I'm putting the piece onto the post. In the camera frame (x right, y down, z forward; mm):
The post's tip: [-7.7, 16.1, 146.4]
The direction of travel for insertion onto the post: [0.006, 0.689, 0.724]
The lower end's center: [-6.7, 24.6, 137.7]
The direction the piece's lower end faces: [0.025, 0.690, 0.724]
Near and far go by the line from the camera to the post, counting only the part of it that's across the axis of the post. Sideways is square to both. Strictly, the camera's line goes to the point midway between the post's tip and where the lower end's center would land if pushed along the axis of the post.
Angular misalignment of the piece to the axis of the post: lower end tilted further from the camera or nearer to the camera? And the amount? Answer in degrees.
0°

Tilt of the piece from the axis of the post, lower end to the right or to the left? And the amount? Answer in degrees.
1° right

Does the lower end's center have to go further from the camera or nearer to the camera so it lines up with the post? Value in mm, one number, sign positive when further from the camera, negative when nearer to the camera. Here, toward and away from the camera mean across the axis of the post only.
12.2
